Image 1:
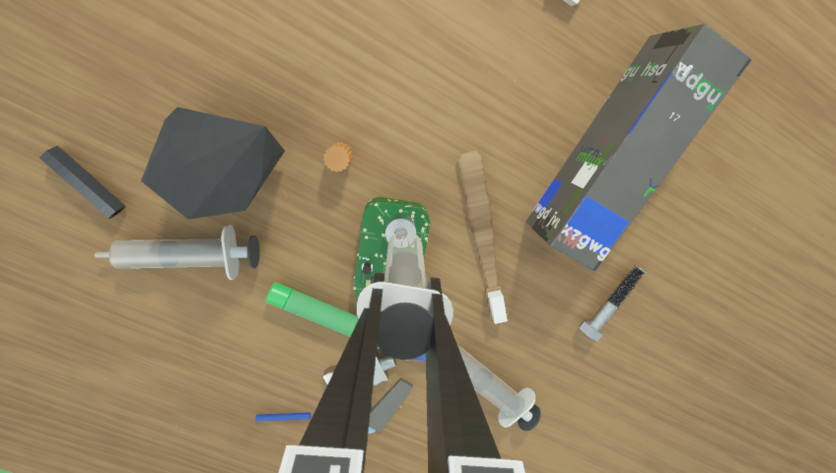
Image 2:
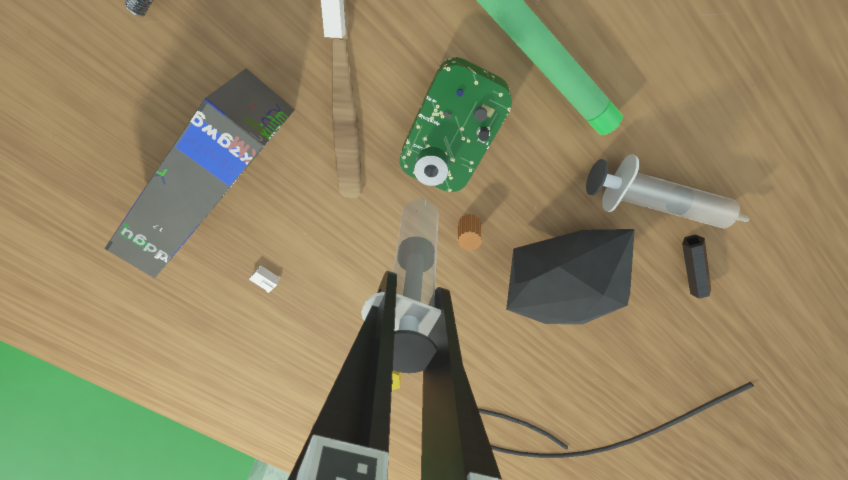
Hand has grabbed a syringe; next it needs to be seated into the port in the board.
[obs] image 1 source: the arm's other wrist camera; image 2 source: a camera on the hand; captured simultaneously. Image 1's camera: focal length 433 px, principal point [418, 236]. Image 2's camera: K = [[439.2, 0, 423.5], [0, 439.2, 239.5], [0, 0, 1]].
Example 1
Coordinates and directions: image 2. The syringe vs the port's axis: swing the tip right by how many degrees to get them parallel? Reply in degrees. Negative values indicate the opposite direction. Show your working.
Tip at [421, 200]
50 mm back along its center line: [415, 260]
If it were straight, that would be at [412, 260]
The difference has a component of 3.3 px right
At about 2.24 px/mm, that's 3.3 / 2.24 = 1.5 mm
Its tail end leans asin(1.5 / 50) = 2° that way, so its tip points left
Final answer: +2

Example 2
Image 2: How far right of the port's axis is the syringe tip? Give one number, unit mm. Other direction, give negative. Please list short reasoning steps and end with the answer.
Tip at [421, 200], port at [431, 171]
Gap along the axis ≈ 25.2 mm
Pushed straight in, it lands at [425, 177]
Its miss has a component of 4.5 px left
Scale that way ≈ 1.72 px/mm
Offset = 4.5 / 1.72 = 2.6 mm
Final answer: -2.6

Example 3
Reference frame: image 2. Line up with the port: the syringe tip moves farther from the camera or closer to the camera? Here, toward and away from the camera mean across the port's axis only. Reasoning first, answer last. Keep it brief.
Image 2: tip at [421, 200], port at [431, 171]
Image 1: tip at [405, 238], port at [400, 233]
Let g be the gap along the axis, d the offset away from image 2's camera, and s the offset to the right in image 2
s ≈ -2.6 mm
In image 2 it looks 16.2 mm out along the axis: 0.48 g + 0.88 d + 0.01 s = 16.2
In image 1 it looks 3.1 mm out along the axis: 0.31 g - 0.95 d + 0.07 s = 3.1
Solving: g = 25.1 mm, d = 4.7 mm
Final answer: closer
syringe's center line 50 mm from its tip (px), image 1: [405, 273]
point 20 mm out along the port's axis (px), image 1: [401, 244]
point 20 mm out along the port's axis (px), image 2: [428, 188]
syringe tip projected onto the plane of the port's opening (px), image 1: [403, 225]
